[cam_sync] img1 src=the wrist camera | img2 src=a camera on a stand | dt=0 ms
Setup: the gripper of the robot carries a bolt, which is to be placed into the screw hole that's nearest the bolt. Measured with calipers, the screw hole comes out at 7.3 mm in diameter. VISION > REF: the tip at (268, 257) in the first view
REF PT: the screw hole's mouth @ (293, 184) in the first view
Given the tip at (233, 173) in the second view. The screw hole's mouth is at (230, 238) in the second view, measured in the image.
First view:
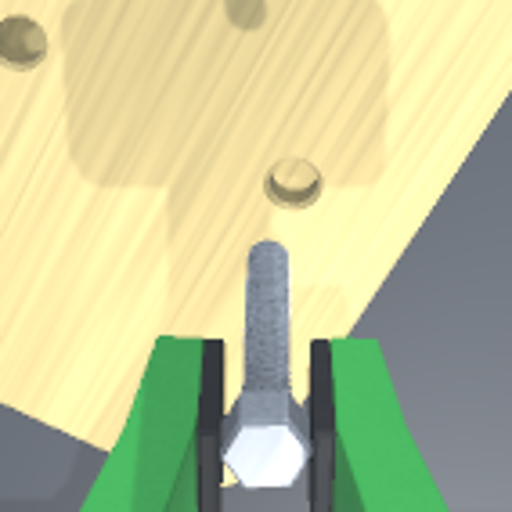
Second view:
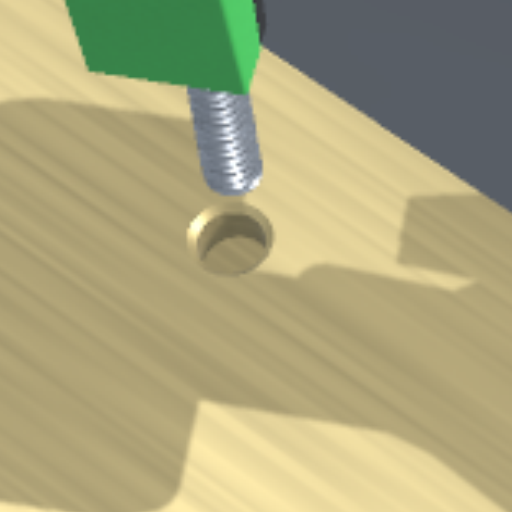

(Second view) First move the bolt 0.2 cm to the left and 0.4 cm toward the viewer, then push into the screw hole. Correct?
Not yet. That move goes the wrong way. Tilt the bolt's rear end 3.0° toward the viewer, pivoting on its tip. Shift the bolt 0.2 cm to the left and 0.4 cm away from the viewer. Then guide it straight in.
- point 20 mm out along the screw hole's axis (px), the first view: (286, 245)
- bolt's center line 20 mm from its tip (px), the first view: (267, 333)
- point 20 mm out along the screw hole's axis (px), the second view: (204, 133)
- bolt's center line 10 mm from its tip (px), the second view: (222, 112)
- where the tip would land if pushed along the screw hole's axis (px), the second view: (255, 264)
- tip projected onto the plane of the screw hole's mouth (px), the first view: (275, 202)
